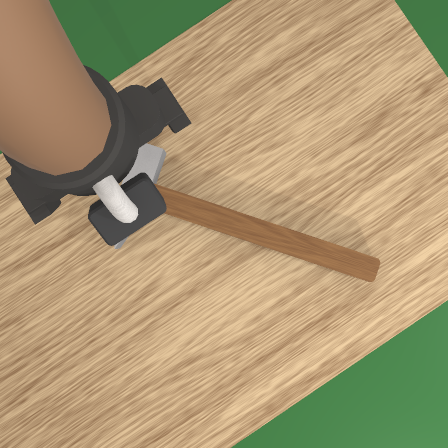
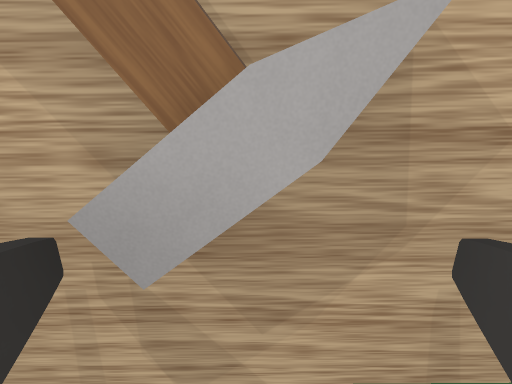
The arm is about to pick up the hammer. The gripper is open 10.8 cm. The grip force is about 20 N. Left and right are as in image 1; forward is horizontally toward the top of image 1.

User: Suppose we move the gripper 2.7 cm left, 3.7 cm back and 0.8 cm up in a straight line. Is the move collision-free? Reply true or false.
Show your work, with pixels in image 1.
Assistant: Path of the gripper's tip: [112, 160] to [76, 204]
Height above the table: 0.8 cm to 1.6 cm
After 1.8 cm, a finger hits the hammer at [159, 148].
Answer: false
